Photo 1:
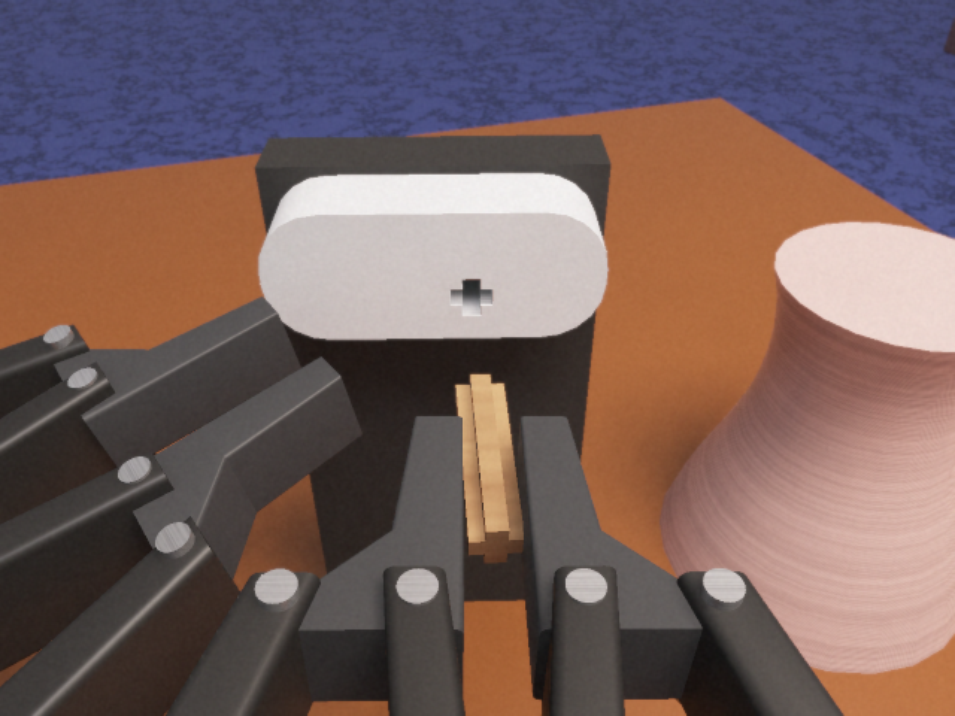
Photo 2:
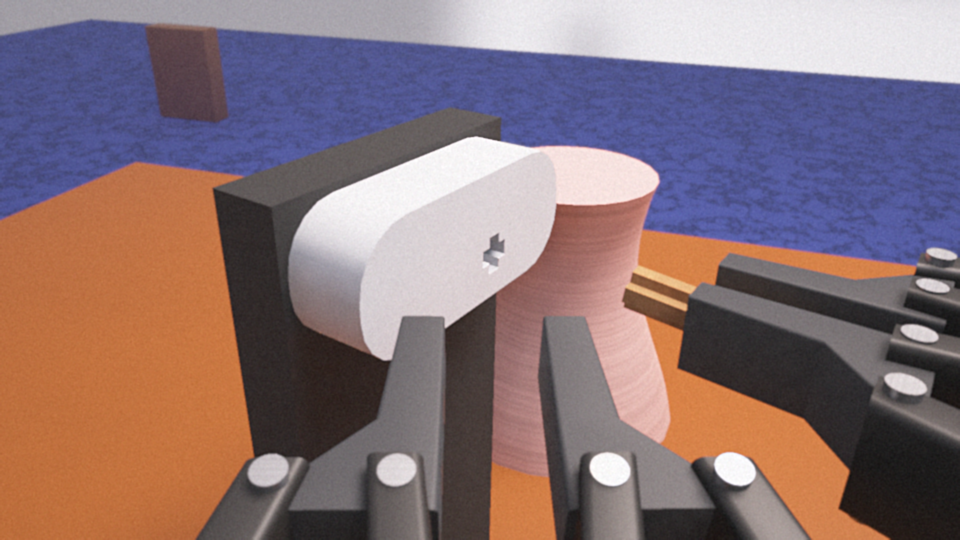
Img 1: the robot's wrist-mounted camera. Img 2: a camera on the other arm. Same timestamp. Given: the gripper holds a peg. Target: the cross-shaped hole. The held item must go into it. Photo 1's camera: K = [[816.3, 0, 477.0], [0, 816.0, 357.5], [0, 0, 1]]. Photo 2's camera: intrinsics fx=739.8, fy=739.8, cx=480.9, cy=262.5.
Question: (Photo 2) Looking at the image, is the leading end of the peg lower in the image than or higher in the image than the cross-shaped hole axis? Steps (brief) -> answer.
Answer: Leading end at (630, 286), cross-shaped hole at (494, 253)
Gap along the axis ≈ 28.9 mm
Pushed straight in, it lands at (496, 246)
Its miss has a component of 6.9 px toward the top of the picture
Scale that way ≈ 4.99 px/mm
Offset = 6.9 / 4.99 = 1.4 mm
Answer: higher
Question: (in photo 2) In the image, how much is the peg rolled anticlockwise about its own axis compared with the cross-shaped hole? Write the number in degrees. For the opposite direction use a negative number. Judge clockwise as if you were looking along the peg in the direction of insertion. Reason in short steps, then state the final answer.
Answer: Across its leading end, its midline runs from (626, 304) to (635, 268)
Matched to the cross-shaped hole, that would run from (626, 303) to (635, 268)
So it's rolled about 1° clockwise
Answer: -1
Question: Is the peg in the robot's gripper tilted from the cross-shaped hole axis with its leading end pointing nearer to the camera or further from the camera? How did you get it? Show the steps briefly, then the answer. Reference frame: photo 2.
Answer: If it were straight, the peg would be seen about 72° from end-on
It's seen about 78° from end-on
Its tail end leans 78 - 72 = 6° further from the camera, so its leading end points nearer to the camera
Answer: nearer
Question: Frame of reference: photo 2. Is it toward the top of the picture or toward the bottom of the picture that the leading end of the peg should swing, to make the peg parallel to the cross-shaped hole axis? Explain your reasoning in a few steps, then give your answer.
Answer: Leading end at (630, 286)
10 mm back along its center line: (683, 307)
If it were straight, that would be at (684, 302)
The difference has a component of 4.5 px toward the bottom of the picture
At about 5.72 px/mm, that's 4.5 / 5.72 = 0.8 mm
Its tail end leans asin(0.8 / 10) = 5° that way, so its leading end points toward the top of the picture
Answer: down
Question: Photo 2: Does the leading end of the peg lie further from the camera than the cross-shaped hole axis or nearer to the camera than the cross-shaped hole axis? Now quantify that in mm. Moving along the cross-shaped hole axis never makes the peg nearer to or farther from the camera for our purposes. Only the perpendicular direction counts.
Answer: further, 0.3 mm
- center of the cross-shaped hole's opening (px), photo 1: (471, 297)
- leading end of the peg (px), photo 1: (479, 391)
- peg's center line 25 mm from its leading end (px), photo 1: (493, 523)
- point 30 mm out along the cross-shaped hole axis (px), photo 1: (473, 400)
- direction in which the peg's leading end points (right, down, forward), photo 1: [-0.08, -0.69, 0.72]
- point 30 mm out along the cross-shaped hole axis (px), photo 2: (633, 295)
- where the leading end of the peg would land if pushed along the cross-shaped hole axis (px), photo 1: (476, 292)
